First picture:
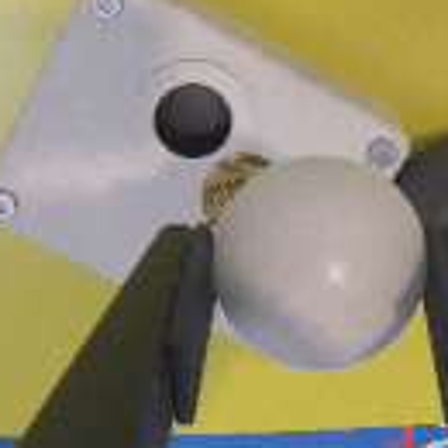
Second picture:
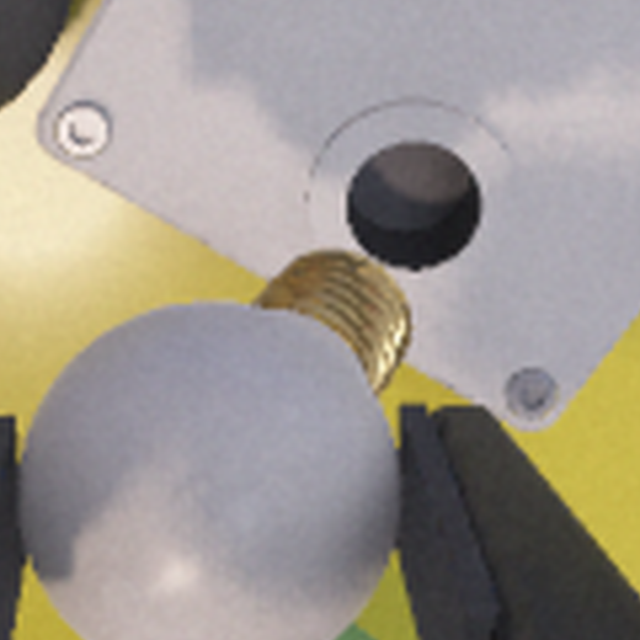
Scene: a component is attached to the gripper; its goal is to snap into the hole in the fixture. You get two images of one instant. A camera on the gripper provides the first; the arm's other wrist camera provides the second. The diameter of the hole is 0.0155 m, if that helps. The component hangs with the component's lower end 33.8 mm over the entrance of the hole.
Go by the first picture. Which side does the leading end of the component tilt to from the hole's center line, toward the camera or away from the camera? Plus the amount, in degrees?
away, 6°
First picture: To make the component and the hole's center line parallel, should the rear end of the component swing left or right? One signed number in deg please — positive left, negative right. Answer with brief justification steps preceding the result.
Leading end at [239, 192]
30 mm back along its center line: [316, 260]
If it were straight, that would be at [242, 283]
The difference has a component of 73.3 px right
At about 7.61 px/mm, that's 73.3 / 7.61 = 9.6 mm
Its rear end leans asin(9.6 / 30) = 19° that way, so its leading end points left
So: 19
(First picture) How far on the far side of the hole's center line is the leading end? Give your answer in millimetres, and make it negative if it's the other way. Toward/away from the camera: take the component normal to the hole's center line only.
0.0
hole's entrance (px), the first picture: [192, 121]
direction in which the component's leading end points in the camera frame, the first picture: [-0.41, -0.32, 0.85]
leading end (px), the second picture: [342, 314]
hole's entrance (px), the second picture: [414, 207]
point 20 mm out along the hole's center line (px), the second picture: [427, 269]
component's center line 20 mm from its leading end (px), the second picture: [263, 421]
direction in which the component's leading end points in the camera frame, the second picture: [0.41, -0.50, 0.77]
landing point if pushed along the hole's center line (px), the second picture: [336, 199]
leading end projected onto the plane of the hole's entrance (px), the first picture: [238, 123]
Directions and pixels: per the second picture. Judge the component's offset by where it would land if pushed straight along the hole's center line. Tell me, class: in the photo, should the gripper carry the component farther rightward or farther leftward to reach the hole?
It should carry it farther rightward.
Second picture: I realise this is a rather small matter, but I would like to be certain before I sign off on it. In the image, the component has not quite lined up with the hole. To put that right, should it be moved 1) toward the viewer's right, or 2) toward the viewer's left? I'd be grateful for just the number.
1
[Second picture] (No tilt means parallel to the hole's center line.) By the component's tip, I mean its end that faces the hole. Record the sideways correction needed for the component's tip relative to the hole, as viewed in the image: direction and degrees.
Left, 20°
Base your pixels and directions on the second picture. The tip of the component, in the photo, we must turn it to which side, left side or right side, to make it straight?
left
